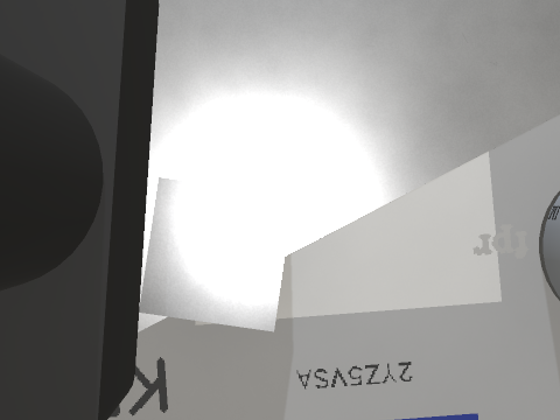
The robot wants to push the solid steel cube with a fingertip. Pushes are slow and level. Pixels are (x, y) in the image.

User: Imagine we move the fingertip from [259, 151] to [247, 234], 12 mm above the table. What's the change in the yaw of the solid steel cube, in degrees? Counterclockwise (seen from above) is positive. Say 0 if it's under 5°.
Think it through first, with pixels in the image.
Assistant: In the image, it goes mostly down.
The center of mass is at [221, 250].
The push's line passes right of the center of mass.
Pushing down, right of the center of mass, turns it clockwise.
Answer: -14
